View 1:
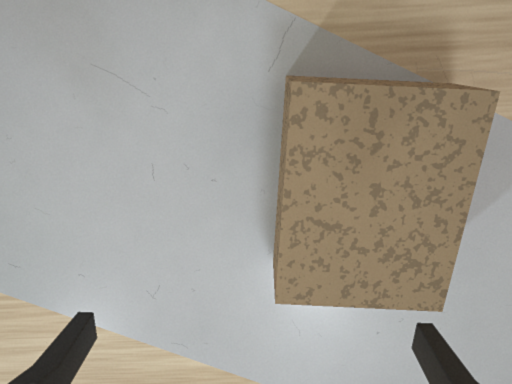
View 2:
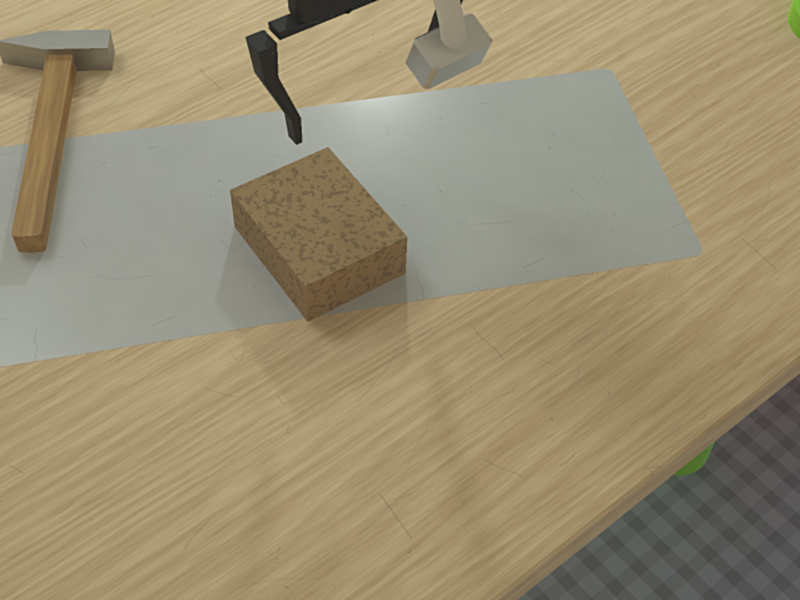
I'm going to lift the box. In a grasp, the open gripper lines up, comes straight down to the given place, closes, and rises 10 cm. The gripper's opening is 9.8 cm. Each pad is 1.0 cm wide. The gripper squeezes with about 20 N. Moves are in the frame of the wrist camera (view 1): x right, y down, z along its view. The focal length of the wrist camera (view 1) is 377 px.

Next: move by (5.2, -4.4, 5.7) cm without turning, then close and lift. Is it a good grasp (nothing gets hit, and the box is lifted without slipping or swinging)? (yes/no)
yes
